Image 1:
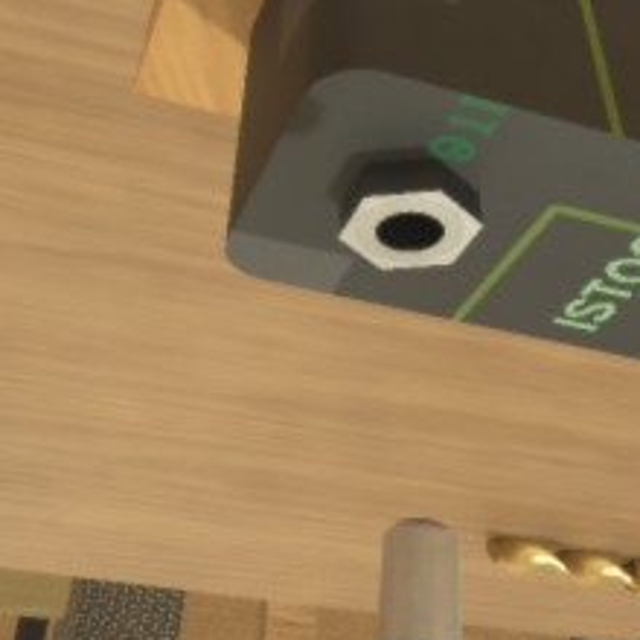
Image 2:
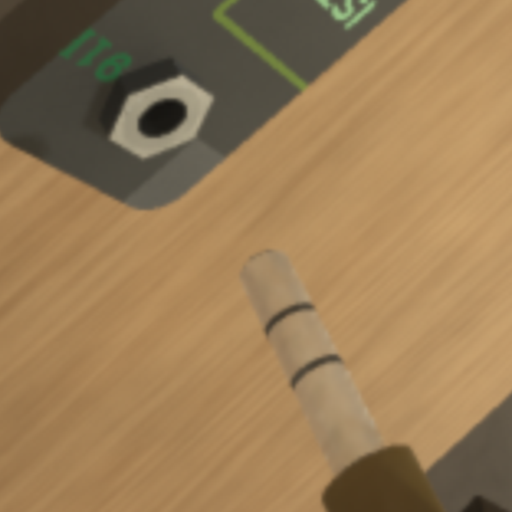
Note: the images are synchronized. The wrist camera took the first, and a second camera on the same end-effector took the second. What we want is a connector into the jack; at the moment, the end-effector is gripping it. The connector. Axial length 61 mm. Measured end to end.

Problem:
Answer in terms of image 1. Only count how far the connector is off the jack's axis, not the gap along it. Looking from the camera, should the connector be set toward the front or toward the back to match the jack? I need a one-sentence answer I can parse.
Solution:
It should be set toward the front.

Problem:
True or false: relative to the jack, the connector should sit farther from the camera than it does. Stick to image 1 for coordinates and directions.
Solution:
False

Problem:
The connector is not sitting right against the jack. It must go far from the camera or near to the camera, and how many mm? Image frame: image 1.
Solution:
Near to the camera, by 1.7 mm.

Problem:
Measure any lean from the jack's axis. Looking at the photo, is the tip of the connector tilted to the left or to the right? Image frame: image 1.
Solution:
To the right.
